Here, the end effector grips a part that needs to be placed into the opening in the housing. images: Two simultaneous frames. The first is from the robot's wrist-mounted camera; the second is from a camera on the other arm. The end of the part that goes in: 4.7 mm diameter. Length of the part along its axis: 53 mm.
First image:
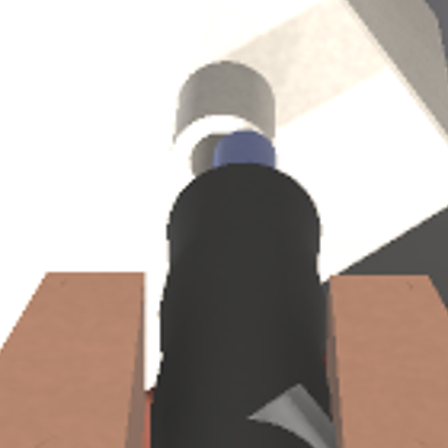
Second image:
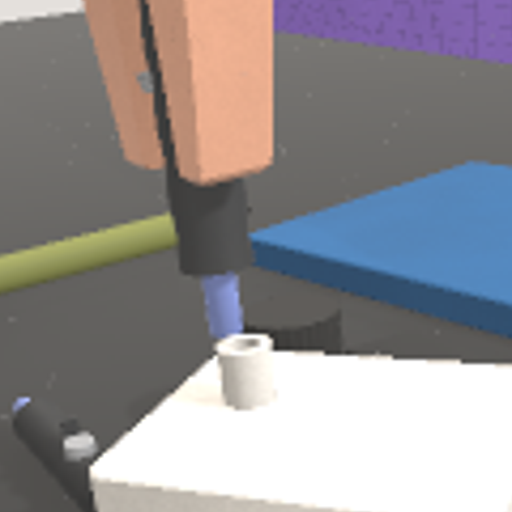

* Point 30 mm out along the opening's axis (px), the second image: [215, 128]
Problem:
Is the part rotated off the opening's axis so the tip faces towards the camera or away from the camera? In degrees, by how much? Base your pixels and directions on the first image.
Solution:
0°
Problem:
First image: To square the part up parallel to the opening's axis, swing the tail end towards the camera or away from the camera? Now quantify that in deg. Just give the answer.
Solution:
0°
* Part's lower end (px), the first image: [244, 156]
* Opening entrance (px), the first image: [222, 161]
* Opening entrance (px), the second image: [243, 344]
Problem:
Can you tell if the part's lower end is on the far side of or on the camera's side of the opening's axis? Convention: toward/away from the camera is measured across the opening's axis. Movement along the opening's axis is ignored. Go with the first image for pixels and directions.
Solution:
Camera's side
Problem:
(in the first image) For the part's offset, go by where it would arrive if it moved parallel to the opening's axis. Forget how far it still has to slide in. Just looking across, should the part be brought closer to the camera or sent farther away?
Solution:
farther away
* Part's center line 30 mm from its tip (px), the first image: [241, 426]
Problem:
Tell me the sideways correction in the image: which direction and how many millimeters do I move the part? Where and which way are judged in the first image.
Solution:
Left, 1.7 mm
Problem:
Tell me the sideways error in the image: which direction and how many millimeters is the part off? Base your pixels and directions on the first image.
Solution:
Right, 1.7 mm
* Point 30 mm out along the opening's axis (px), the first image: [204, 427]
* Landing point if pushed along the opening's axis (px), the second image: [228, 343]
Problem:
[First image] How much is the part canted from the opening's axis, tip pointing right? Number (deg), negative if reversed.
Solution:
-1
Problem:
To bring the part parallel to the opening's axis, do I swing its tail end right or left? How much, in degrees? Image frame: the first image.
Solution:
Left, 1°
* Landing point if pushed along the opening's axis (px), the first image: [245, 144]
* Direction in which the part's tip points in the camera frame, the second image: [0.11, 0.86, 0.49]
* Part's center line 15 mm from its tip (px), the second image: [211, 228]
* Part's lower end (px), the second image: [226, 332]
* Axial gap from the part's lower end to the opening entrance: 1.8 mm
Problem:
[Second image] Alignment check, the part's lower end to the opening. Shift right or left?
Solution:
Right
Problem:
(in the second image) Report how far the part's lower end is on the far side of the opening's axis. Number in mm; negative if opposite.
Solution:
0.9
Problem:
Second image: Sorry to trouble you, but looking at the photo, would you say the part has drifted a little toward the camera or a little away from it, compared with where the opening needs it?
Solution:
away
